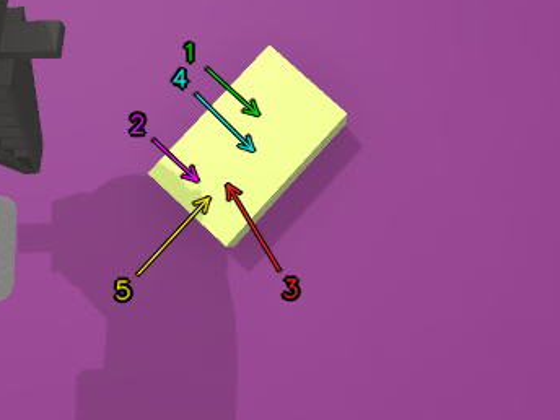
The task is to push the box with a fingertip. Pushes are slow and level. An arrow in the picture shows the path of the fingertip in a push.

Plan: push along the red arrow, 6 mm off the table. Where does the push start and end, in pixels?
From (279, 270) to (227, 185)

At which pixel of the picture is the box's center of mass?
(251, 147)

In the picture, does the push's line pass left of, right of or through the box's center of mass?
Left of it

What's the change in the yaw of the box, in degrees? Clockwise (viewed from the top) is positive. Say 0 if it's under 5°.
38
